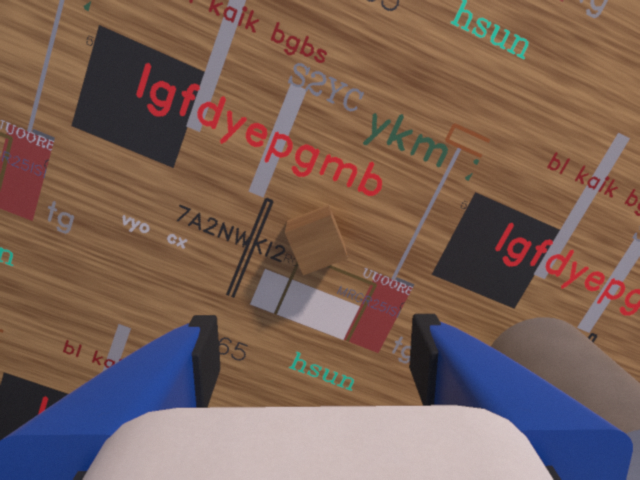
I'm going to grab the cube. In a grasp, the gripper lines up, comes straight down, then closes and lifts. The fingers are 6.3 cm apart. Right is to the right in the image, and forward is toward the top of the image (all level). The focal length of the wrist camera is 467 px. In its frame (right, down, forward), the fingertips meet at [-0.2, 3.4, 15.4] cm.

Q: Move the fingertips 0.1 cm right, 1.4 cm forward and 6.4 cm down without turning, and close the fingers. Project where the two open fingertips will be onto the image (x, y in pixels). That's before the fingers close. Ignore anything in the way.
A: [245, 244] and [385, 244]

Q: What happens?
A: It's held firmly, and lifts cleanly.

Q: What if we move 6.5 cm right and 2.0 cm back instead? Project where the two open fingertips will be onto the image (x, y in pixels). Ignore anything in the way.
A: [412, 392] and [594, 391]

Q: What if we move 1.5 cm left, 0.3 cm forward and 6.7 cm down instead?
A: [213, 266] and [349, 265]

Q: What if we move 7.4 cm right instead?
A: [442, 341] and [630, 340]
